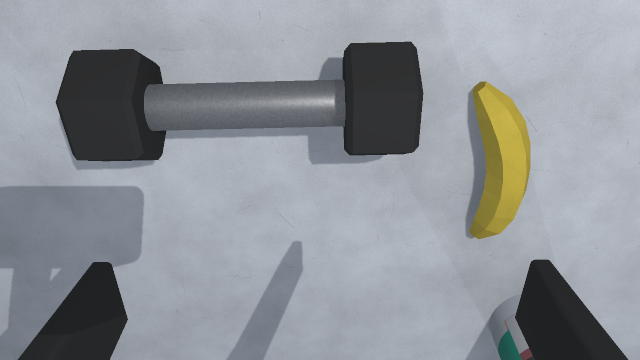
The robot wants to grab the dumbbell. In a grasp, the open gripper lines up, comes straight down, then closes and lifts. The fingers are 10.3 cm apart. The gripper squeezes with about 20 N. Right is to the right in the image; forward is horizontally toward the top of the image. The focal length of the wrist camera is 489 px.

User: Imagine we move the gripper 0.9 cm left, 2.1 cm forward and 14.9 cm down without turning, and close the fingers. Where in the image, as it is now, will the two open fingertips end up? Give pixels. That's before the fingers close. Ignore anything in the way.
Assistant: [196, 45] and [405, 44]

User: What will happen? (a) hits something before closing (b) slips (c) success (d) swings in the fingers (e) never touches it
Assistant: a

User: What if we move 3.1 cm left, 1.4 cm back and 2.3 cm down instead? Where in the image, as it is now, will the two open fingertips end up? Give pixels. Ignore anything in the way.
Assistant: [57, 272] and [387, 271]

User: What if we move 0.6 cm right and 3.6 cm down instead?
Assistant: [178, 211] and [500, 209]

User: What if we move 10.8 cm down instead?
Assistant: [204, 119] and [436, 118]

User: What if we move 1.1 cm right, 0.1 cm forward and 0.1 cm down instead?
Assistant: [162, 286] and [562, 284]

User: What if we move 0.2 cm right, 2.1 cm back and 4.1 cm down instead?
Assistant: [180, 252] and [474, 251]
